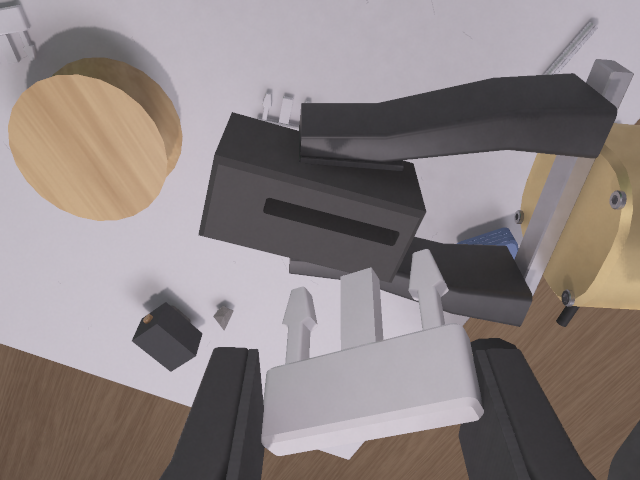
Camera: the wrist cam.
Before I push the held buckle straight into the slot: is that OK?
Not yet. Tilt the held buckle's tail end 10° closer to the camera, pivoting on its leading end. Roll it 43° clockwise, as seen from its tail end. Move the held buckle 6.2 mm left and 3.4 mm farther from the camera. Then guide it straight in.
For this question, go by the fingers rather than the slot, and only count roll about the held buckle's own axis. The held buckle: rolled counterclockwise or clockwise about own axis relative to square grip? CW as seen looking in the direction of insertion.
counterclockwise
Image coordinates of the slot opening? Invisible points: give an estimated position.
[332, 222]
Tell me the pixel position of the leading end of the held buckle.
[360, 276]
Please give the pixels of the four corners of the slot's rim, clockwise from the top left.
[266, 196], [400, 232], [393, 246], [262, 212]
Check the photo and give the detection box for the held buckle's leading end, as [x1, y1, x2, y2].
[290, 248, 435, 301]
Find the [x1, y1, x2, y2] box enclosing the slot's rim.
[262, 196, 400, 246]
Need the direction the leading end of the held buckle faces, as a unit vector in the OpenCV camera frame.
[0.03, -0.71, 0.70]
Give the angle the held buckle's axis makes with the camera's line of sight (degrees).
50
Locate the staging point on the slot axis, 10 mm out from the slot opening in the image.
[331, 244]
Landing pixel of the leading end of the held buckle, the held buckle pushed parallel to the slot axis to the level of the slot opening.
[355, 210]
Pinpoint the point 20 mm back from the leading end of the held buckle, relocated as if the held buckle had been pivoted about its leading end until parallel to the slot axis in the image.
[364, 344]
